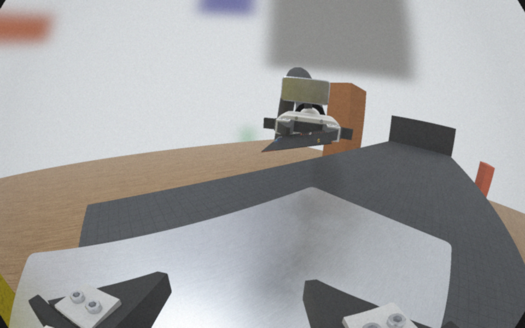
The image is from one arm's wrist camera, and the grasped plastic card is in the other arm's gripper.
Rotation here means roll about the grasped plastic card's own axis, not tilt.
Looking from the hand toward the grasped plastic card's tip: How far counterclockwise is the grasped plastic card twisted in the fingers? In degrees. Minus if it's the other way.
-15
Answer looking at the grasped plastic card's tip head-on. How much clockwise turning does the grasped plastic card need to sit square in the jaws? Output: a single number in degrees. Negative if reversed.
15
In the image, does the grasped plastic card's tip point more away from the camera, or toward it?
toward
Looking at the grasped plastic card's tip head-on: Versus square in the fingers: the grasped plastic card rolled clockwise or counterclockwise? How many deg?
counterclockwise, 15°
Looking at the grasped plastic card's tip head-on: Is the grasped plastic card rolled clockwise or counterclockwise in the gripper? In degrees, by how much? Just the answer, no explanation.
counterclockwise, 15°
